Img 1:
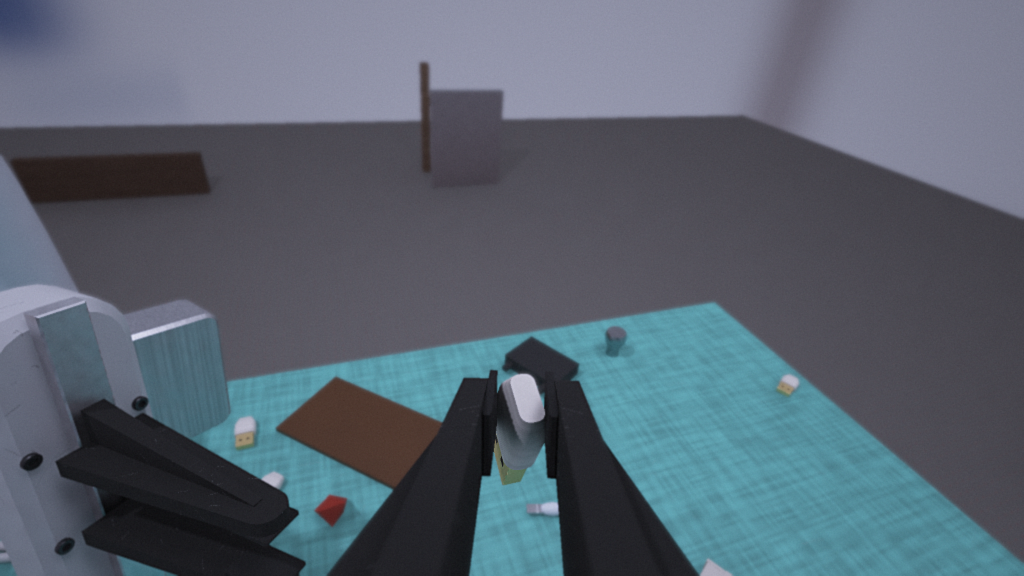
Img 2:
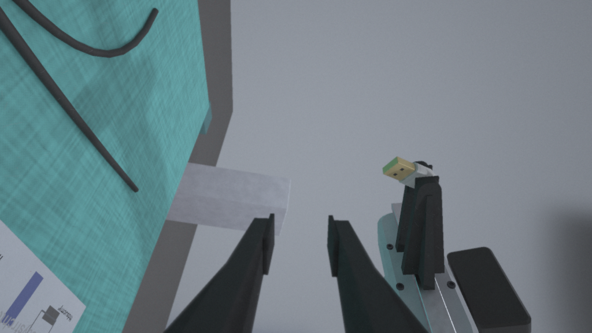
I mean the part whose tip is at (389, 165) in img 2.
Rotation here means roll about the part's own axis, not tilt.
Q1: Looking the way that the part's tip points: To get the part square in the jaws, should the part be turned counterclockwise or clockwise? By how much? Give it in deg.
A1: 17° clockwise

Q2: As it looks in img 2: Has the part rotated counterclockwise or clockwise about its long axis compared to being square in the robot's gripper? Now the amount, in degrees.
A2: 17° clockwise
